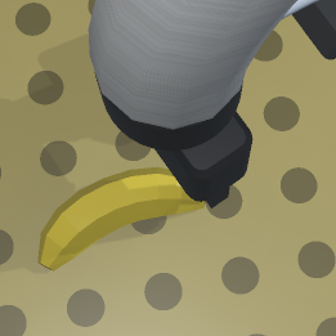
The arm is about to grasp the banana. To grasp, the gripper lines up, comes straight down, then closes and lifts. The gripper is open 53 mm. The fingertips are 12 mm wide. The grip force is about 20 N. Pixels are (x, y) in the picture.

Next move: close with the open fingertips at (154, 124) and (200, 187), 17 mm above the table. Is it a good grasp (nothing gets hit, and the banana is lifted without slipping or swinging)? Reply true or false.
false
